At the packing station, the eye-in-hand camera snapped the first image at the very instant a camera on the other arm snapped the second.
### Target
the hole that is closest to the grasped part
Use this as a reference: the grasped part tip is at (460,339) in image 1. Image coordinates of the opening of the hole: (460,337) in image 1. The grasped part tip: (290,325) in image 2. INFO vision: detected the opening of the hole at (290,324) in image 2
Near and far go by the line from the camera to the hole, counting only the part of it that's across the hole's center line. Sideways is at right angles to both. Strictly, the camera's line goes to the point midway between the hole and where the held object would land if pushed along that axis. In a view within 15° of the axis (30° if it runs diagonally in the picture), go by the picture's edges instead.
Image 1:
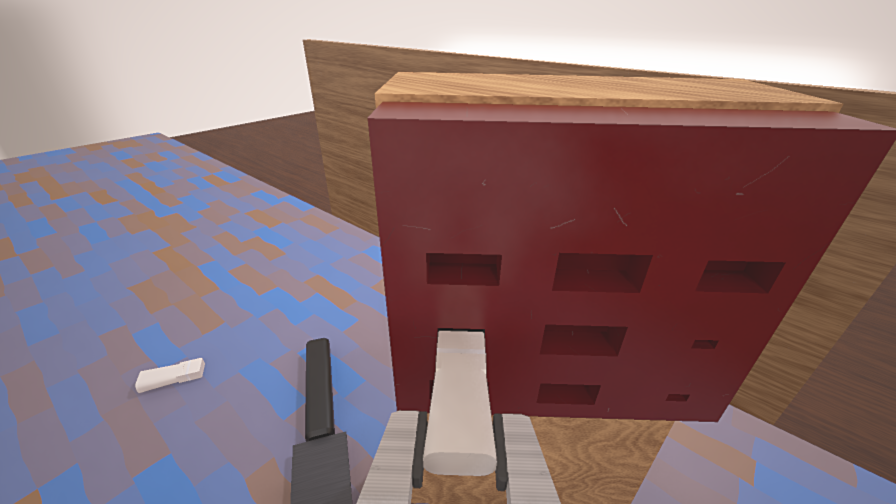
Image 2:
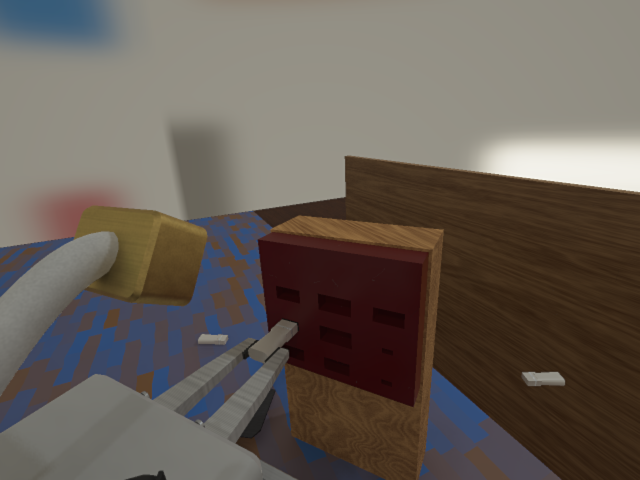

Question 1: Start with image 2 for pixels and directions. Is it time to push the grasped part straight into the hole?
Yes. It's lined up and straight, so guide it straight in.
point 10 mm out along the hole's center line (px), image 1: (460,366)
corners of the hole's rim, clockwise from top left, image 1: (437,327), (485,329), (483,346), (437,345)
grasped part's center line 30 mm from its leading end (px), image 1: (459,445)
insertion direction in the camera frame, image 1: [0.02, -0.53, 0.85]
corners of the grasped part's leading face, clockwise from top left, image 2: (282,319), (297,323), (297,330), (283,326)
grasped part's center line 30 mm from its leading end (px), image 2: (262,352)
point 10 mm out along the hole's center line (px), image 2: (281,332)
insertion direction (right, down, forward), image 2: [0.47, -0.31, 0.82]
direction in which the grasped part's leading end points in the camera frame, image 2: [0.47, -0.31, 0.82]
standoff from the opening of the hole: 0.6 mm
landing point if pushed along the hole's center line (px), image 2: (290,324)
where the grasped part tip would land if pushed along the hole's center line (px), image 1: (460,337)
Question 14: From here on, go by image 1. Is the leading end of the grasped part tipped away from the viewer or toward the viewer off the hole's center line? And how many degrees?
0°
